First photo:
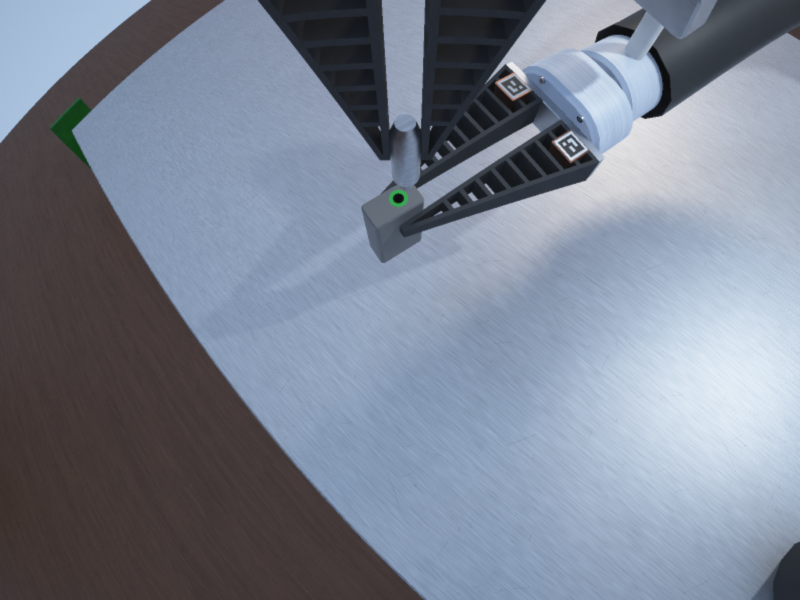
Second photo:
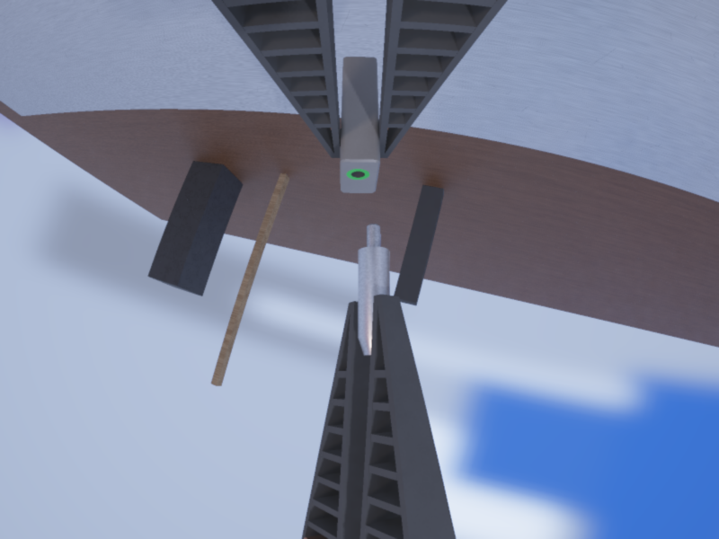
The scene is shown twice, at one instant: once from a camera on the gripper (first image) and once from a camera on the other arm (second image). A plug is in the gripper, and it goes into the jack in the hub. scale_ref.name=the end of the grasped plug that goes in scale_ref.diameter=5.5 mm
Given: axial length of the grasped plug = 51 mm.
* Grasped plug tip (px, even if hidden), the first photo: (405, 185)
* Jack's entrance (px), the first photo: (398, 198)
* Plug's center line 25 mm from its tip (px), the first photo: (405, 158)
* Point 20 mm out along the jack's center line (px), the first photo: (397, 180)
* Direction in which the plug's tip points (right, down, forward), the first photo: [0.02, 0.22, 0.98]
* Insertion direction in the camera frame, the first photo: [0.02, 0.22, 0.98]
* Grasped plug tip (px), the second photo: (373, 225)
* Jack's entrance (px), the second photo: (358, 174)
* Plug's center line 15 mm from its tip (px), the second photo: (373, 261)
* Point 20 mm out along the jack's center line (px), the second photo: (358, 217)
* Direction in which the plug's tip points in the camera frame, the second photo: [0.00, -0.97, 0.26]
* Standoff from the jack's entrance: 23.4 mm
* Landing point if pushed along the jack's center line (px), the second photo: (372, 173)
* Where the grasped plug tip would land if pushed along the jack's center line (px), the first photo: (406, 206)
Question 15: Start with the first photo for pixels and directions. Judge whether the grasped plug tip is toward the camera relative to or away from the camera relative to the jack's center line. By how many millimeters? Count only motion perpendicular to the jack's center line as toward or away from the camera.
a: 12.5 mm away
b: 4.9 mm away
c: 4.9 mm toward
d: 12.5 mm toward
c
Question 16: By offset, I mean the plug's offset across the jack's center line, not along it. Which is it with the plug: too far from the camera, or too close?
Too close to the camera, 4.9 mm.
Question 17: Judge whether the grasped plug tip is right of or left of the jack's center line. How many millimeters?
Right, 3.9 mm
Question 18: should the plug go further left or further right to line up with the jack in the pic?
further left
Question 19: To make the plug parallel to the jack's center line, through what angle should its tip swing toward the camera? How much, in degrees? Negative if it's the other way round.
0.0
